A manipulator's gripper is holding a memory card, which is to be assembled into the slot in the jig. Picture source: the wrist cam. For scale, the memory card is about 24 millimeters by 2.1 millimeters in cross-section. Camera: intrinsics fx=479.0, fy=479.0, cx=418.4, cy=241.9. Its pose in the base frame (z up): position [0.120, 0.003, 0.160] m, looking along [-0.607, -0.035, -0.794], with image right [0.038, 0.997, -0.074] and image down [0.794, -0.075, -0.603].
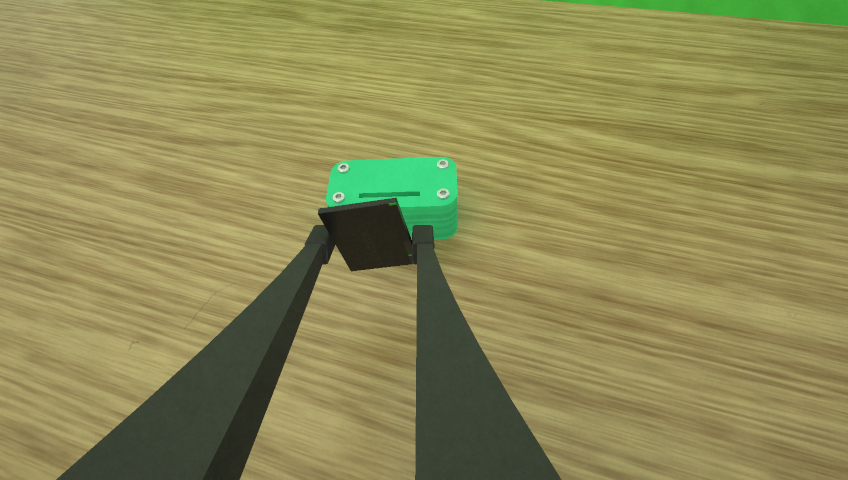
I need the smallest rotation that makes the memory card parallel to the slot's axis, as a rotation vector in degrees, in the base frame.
[-7, 0, 0]

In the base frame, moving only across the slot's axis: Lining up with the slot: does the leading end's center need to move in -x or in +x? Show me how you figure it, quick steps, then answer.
Move right ≈ 6.8 mm, along [-0.15, 0.99, 0.00]
Move away from the camera ≈ 35.3 mm, along [-0.99, -0.15, 0.00]
x: 6.8 × -0.15 + 35.3 × -0.99 = -36.0 mm
Final answer: -x

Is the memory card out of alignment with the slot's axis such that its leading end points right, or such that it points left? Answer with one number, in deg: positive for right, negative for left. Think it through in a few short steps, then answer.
Leading end at (384,265)
30 mm back along its center line: (358,209)
If it were straight, that would be at (371,208)
The difference has a component of 12.9 px left
At about 3.38 px/mm, that's 12.9 / 3.38 = 3.8 mm
Its rear end leans asin(3.8 / 30) = 7° that way, so its leading end points right
Final answer: 7

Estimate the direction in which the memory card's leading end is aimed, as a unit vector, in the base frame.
[0.00, 0.13, -0.99]

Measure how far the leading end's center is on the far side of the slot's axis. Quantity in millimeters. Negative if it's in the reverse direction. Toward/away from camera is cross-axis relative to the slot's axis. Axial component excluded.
-35.3

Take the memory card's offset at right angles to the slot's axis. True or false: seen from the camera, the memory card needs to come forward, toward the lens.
False

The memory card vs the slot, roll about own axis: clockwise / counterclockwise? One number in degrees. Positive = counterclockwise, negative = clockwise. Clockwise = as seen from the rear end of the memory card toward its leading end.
1

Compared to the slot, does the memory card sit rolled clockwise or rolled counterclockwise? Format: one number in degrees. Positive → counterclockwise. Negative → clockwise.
1

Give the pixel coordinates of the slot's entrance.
(389,194)

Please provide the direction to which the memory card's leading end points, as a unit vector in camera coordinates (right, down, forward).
[0.20, 0.59, 0.78]

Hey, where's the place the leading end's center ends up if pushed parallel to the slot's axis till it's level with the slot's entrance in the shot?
(385,269)
